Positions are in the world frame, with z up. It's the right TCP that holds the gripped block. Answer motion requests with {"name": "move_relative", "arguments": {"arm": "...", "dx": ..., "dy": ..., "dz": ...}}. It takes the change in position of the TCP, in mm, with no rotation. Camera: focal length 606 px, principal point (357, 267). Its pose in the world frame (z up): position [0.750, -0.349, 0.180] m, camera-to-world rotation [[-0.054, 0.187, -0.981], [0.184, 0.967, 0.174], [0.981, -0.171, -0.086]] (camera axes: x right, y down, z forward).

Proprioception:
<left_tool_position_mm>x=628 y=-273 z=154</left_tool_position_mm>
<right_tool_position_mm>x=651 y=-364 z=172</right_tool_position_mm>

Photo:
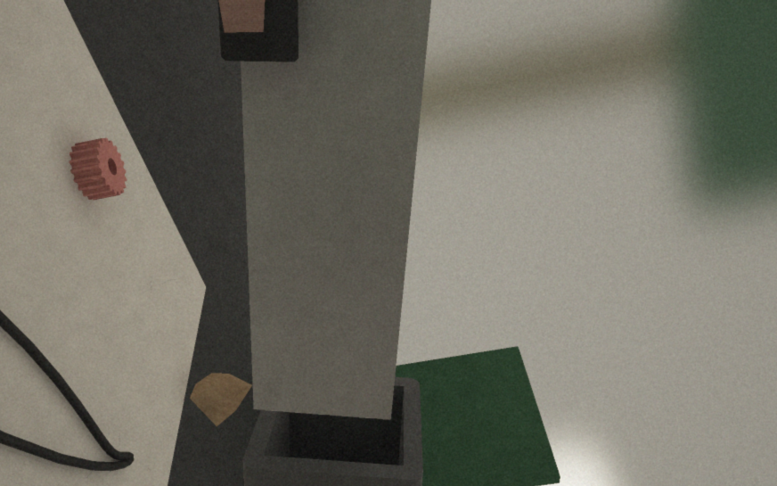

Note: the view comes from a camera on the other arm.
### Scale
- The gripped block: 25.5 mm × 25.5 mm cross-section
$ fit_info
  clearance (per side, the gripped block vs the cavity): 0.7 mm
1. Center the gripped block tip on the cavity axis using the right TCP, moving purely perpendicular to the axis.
{"name": "move_relative", "arguments": {"arm": "right", "dx": 0, "dy": 1, "dz": 2}}
